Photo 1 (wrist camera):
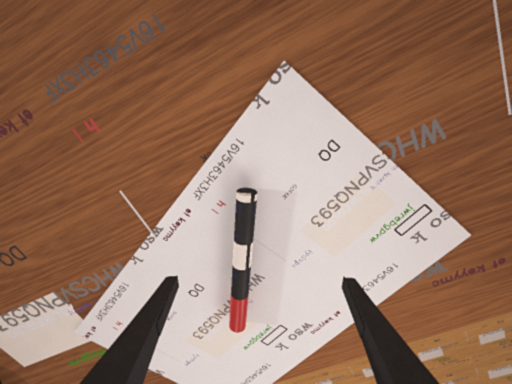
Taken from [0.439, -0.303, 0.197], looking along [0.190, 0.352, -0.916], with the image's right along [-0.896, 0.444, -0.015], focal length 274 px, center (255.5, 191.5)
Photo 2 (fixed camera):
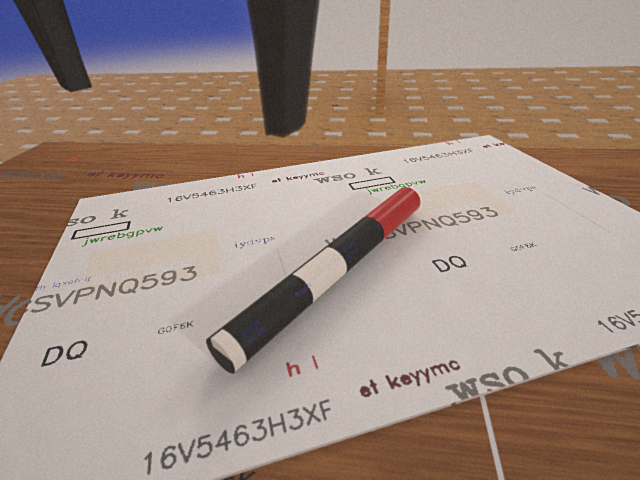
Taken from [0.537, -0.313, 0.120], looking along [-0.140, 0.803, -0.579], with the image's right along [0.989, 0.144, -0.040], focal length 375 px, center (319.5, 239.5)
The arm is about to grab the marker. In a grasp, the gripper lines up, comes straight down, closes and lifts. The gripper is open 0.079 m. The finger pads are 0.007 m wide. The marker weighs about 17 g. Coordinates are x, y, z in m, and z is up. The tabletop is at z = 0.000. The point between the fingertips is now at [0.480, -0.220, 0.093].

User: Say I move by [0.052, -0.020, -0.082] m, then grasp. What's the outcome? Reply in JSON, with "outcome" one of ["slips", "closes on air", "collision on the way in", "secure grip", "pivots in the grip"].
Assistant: {"outcome": "collision on the way in"}

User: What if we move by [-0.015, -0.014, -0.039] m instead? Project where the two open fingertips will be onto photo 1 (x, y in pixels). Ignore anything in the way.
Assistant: [205, 209] and [340, 209]

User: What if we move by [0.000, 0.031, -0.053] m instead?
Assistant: [223, 259] and [336, 259]

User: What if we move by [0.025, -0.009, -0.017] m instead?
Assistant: [139, 261] and [284, 262]

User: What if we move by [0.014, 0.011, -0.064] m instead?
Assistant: [195, 237] and [304, 237]

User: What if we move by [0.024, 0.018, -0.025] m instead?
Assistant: [172, 286] and [302, 287]

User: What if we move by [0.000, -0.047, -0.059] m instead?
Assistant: [163, 160] and [290, 160]

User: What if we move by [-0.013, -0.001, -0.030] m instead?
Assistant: [210, 235] and [348, 236]
